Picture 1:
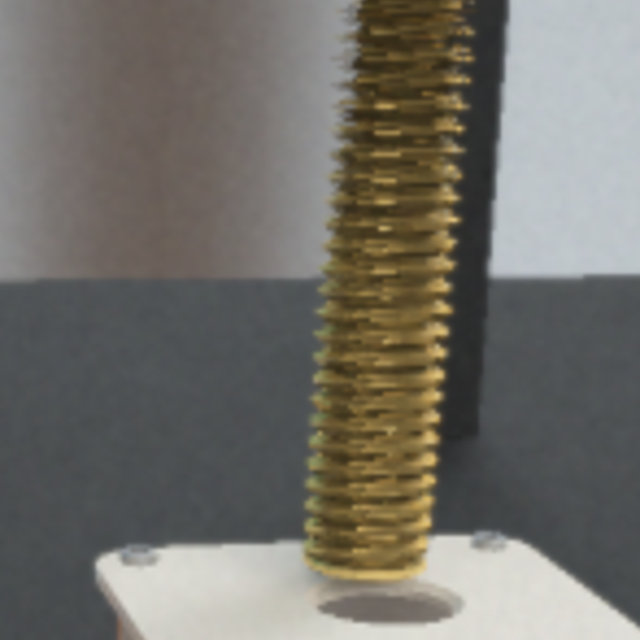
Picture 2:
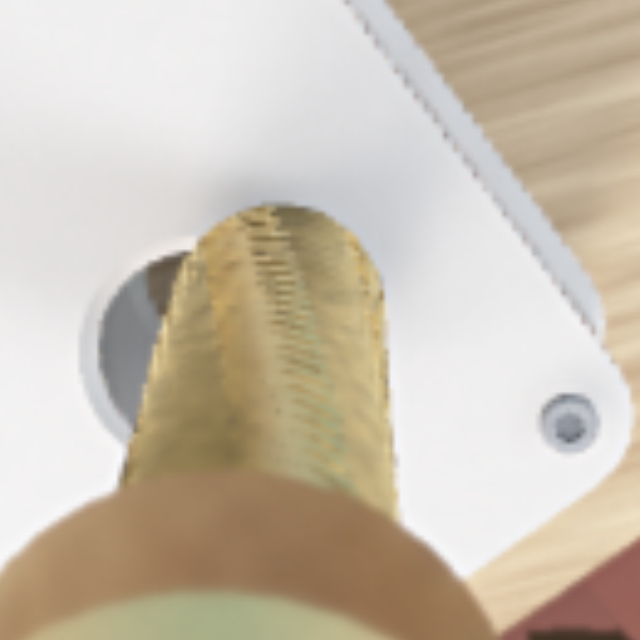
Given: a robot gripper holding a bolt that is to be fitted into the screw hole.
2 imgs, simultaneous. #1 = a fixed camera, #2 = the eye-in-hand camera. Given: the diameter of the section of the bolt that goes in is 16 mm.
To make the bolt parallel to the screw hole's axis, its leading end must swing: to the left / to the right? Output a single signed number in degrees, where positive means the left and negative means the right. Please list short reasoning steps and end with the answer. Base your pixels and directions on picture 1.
Leading end at (364, 565)
50 mm back along its center line: (395, 143)
If it were straight, that would be at (387, 144)
The difference has a component of 8.2 px to the right
At about 8.76 px/mm, that's 8.2 / 8.76 = 0.9 mm
Its rear end leans asin(0.9 / 50) = 1° that way, so its leading end points to the left
Final answer: -1

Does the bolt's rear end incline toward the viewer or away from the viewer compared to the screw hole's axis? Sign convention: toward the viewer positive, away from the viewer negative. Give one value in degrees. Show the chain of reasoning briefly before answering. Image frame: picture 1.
If it were straight, the bolt would be seen about 73° from end-on
It's seen about 75° from end-on
Its rear end leans 75 - 73 = 2° away from the viewer, so its leading end points toward the viewer
Final answer: -2

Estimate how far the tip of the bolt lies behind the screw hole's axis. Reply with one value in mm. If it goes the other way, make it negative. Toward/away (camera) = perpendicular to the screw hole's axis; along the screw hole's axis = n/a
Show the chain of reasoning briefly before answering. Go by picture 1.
Picture 1: leading end at (364, 565), screw hole at (384, 599)
Picture 2: leading end at (280, 304), screw hole at (203, 359)
Let g be the gap along the axis, d the offset away from picture 1's camera, and s the offset to the right in picture 1
s ≈ -2.7 mm
In picture 1 it looks 4.1 mm out along the axis: 0.95 g + 0.3 d = 4.1
In picture 2 it looks 3.9 mm across the axis (right is positive): 0.78 d + 0.63 s = 3.9
Solving: g = 2.0 mm, d = 7.2 mm
Final answer: 7.2

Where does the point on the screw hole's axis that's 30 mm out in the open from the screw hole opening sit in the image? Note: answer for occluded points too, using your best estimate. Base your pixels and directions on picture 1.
(399, 349)

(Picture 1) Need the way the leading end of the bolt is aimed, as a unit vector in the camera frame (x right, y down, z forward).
[-0.07, 0.94, 0.33]

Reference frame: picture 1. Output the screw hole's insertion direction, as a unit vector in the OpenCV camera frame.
[-0.05, 0.93, 0.36]

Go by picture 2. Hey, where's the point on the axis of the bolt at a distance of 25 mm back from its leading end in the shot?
(269, 398)

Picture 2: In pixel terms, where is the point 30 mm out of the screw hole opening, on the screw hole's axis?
(159, 480)

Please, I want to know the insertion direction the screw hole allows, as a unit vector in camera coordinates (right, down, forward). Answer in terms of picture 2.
[-0.01, -0.33, 0.94]

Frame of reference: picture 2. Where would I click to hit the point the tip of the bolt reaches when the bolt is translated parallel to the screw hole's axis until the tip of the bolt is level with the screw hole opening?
(281, 298)

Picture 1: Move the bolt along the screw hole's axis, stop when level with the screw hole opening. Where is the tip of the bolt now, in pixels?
(363, 580)

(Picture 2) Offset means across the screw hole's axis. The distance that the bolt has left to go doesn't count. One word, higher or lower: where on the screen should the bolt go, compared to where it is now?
lower

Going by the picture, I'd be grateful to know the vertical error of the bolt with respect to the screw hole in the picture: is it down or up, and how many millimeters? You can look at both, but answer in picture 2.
Up, 4.8 mm
